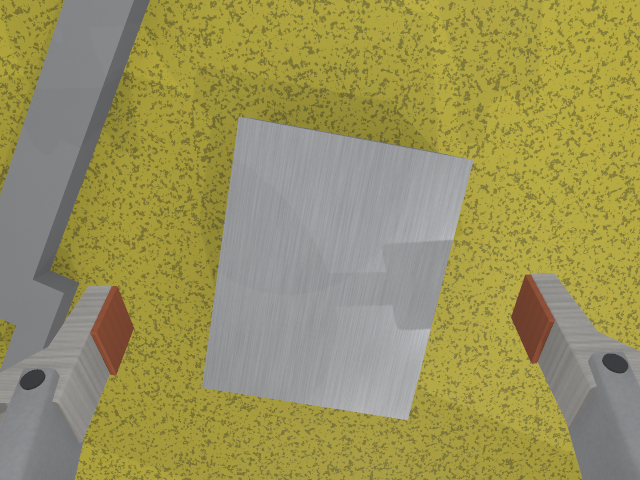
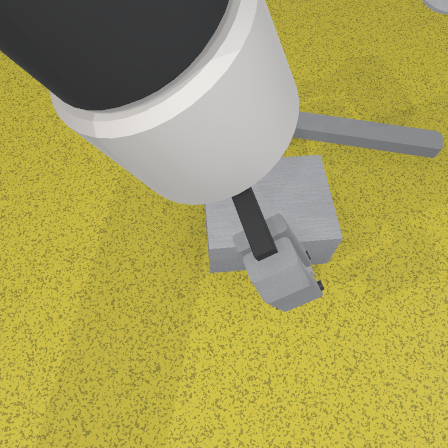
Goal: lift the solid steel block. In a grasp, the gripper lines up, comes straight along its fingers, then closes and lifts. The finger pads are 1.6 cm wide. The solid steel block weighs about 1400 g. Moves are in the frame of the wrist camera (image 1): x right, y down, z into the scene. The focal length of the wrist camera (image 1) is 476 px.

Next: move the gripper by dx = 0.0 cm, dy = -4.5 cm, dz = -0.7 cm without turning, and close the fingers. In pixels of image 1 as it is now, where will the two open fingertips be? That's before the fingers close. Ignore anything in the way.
(116, 130) and (529, 118)

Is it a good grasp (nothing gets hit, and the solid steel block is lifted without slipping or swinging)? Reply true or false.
false

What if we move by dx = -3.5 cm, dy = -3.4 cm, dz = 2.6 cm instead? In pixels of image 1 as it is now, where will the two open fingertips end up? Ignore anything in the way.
(48, 189) and (372, 180)

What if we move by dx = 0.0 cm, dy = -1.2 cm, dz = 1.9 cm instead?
(151, 258) and (491, 248)

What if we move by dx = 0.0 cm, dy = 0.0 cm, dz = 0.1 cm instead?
(127, 306) and (515, 295)
